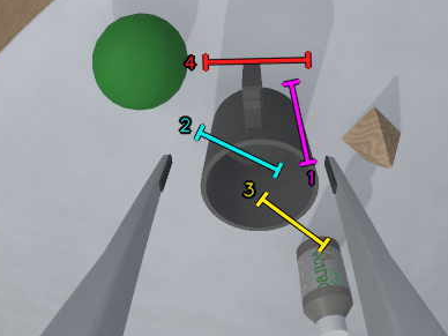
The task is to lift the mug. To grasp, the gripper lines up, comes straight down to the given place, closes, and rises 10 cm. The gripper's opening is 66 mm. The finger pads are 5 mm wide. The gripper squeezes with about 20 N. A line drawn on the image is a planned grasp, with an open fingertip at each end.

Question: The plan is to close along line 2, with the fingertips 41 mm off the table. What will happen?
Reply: It's held firmly, and lifts cleanly.
